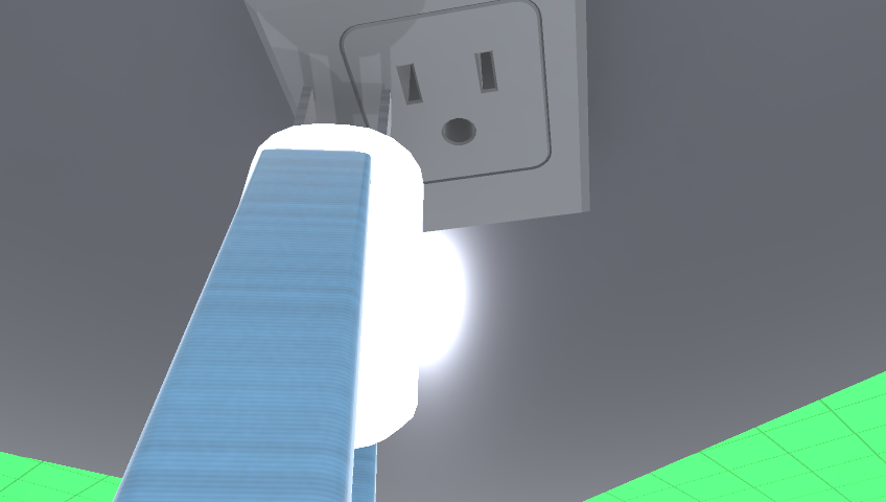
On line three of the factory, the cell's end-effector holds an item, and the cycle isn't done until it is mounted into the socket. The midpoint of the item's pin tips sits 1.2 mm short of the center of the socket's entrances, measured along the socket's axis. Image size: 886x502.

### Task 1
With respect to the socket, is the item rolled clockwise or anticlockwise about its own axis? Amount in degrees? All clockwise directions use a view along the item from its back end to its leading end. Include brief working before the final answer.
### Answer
Across its leading end, its midline runs from (309, 126) to (391, 129)
Matched to the socket, that would run from (311, 133) to (390, 121)
So it's rolled about 13° clockwise
Answer: 13° clockwise
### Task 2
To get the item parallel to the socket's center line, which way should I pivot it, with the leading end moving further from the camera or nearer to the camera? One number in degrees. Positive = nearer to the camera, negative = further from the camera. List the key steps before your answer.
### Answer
Leading end at (350, 127)
10 mm back along its center line: (344, 166)
If it were straight, that would be at (344, 166)
The difference has a component of 0.0 px further from the camera
At about 4.67 px/mm, that's 0.0 / 4.67 = 0.0 mm
Its back end leans asin(0.0 / 10) = 0° that way
Answer: 0
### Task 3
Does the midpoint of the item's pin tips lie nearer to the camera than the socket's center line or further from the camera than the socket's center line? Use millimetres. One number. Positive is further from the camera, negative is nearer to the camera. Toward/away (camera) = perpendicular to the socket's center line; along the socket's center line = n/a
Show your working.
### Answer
Leading end at (350, 127), socket at (453, 104)
Gap along the axis ≈ 1.2 mm
Pushed straight in, it lands at (351, 123)
Its miss has a component of 27.6 px further from the camera
Scale that way ≈ 4.78 px/mm
Offset = 27.6 / 4.78 = 5.8 mm
Answer: 5.8
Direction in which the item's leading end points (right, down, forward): [0.00, -0.75, 0.66]
